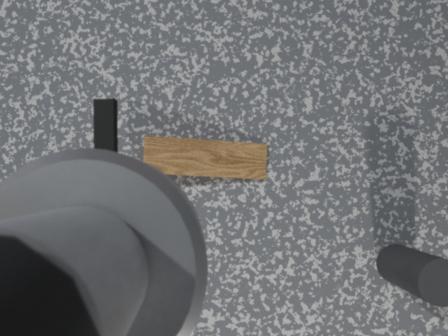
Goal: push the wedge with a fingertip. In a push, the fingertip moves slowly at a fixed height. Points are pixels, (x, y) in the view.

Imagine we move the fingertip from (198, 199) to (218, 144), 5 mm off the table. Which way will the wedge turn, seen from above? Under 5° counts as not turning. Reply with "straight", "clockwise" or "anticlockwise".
anticlockwise

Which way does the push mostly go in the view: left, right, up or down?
up
